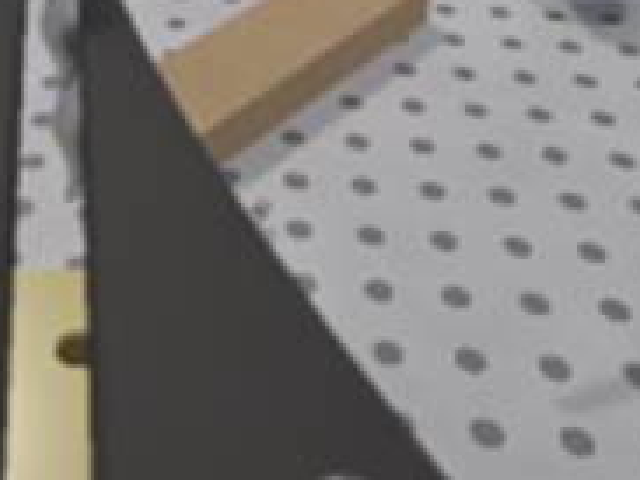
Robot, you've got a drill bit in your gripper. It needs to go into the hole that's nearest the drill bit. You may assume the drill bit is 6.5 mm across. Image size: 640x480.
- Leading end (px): (78, 189)
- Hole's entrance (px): (76, 348)
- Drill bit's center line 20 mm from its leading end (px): (67, 74)
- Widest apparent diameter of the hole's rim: 46 px
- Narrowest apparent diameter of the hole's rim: 38 px
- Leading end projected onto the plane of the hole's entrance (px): (82, 377)
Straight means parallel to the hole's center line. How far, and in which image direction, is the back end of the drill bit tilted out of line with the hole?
4° to the left
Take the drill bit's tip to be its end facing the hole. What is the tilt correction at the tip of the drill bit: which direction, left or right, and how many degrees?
Left, 4°
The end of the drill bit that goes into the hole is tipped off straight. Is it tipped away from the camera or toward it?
toward
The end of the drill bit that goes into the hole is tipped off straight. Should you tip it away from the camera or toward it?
away
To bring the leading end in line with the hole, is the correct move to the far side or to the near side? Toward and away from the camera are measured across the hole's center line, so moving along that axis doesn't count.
Far side
